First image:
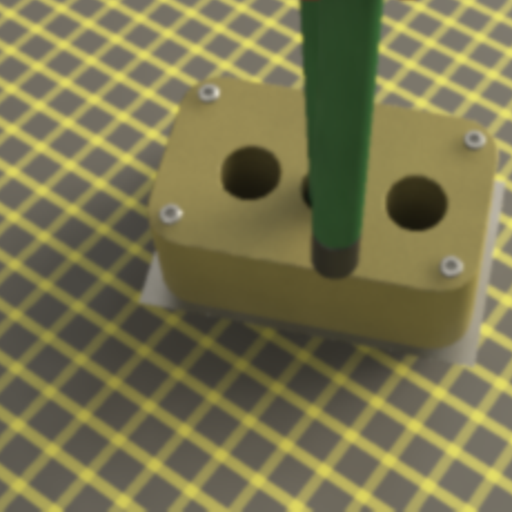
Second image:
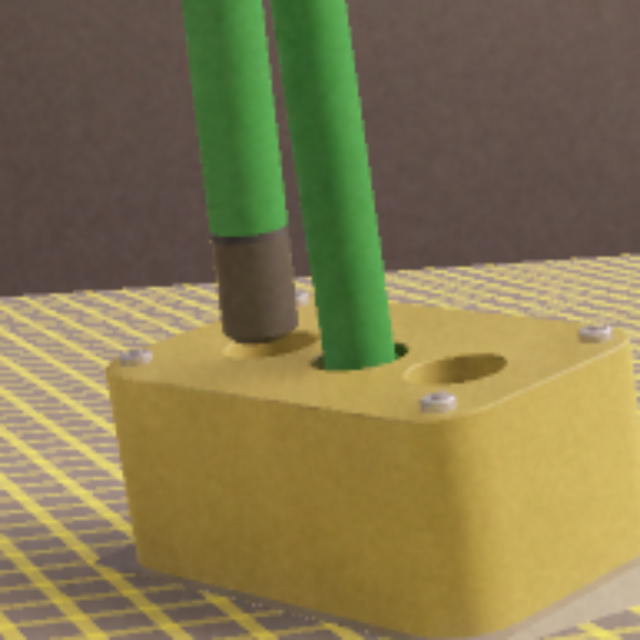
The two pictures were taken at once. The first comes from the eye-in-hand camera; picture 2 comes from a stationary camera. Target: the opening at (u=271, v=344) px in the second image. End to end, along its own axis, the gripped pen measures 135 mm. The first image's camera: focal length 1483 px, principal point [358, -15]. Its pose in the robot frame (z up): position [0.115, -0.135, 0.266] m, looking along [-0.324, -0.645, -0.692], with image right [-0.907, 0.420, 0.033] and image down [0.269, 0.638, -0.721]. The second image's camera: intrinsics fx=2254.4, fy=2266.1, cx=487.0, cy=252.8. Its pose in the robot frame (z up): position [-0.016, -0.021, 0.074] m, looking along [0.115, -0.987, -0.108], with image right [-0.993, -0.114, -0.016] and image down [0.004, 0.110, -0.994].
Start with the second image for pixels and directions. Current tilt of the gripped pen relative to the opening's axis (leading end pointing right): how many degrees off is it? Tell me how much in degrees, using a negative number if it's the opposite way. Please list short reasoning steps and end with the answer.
Leading end at [261, 335]
30 mm back along its center line: [232, 89]
If it were straight, that would be at [223, 89]
The difference has a component of 8.9 px right
At about 8.59 px/mm, that's 8.9 / 8.59 = 1.0 mm
Its tail end leans asin(1.0 / 30) = 2° that way, so its leading end points left
So: -2

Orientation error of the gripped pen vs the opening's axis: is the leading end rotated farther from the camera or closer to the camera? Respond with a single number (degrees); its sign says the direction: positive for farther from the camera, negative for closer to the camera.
1

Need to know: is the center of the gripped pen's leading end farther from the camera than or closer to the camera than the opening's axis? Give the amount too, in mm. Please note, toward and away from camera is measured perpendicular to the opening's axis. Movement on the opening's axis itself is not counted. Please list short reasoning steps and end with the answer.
The second image: leading end at [261, 335], opening at [271, 344]
The first image: leading end at [334, 259], opening at [249, 172]
Let g be the gap along the axis, d the offset away from the second image's camera, and s the offset to the right in the second image
s ≈ -1.0 mm
In the second image it looks 1.2 mm out along the axis: 0.97 g + 0.25 d = 1.2
In the first image it looks -18.1 mm out along the axis: 0.5 g + 0.75 d + 0.43 s = -18.1
Solving: g = 8.8 mm, d = -29.4 mm
So: Closer, 29.4 mm
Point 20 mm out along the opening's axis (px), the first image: [243, 120]
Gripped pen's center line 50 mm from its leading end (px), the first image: [344, 118]
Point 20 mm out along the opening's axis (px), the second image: [248, 198]
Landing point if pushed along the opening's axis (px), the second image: [272, 405]
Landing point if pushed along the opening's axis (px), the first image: [335, 280]
